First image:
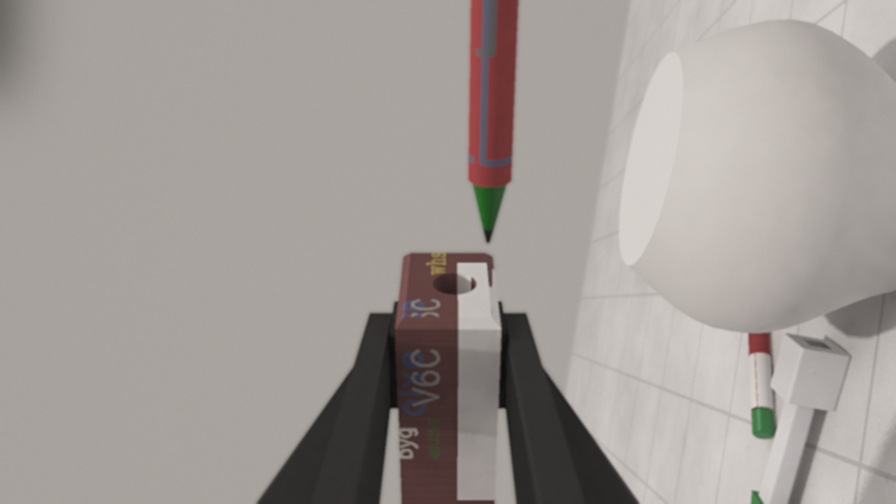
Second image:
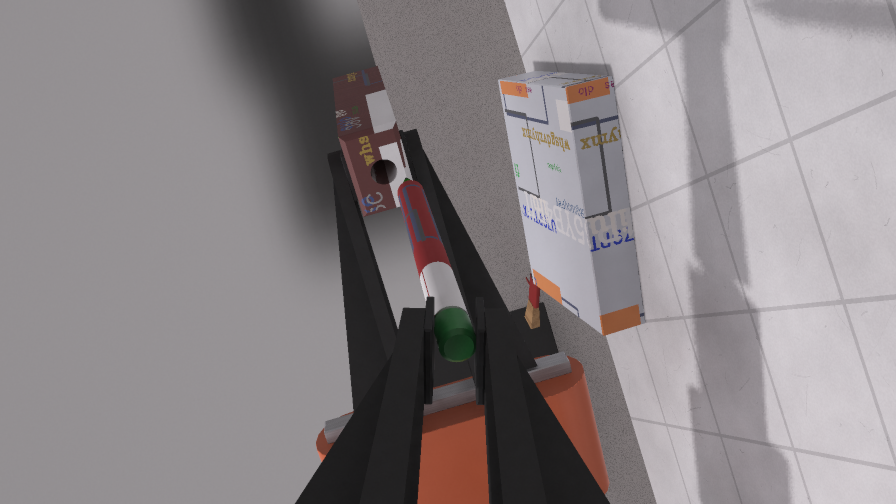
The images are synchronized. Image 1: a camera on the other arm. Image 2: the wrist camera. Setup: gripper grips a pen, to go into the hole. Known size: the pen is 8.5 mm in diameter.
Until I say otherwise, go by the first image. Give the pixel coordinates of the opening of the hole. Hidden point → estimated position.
[454, 283]

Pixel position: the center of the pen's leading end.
[488, 242]

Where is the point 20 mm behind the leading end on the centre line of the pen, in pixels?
[490, 147]

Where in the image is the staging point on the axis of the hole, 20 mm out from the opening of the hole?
[454, 194]

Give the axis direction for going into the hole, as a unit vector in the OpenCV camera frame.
[0.00, 0.89, 0.45]

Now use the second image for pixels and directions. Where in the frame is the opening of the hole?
[384, 171]

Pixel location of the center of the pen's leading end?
[406, 178]

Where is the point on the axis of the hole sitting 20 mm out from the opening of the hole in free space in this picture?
[388, 192]

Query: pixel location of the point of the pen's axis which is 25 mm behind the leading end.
[414, 205]

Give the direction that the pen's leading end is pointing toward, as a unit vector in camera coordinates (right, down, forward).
[-0.15, -0.41, 0.90]

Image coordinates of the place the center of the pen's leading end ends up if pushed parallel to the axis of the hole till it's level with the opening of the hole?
[403, 168]

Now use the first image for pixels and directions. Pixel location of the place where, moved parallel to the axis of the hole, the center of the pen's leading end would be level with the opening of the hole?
[486, 285]

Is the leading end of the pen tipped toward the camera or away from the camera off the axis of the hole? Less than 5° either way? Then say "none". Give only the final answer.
none

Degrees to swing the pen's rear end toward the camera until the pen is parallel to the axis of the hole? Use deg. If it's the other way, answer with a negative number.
+0.8

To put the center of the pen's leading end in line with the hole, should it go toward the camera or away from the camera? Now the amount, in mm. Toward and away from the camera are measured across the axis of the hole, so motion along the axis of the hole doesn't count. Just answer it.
0.6 mm away

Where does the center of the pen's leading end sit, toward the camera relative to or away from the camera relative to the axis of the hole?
Toward

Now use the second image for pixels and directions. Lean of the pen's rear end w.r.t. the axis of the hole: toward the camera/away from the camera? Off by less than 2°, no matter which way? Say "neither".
neither

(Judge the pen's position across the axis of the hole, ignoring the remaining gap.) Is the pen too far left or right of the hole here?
right

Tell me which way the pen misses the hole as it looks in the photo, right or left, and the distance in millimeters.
Right, 6.7 millimeters
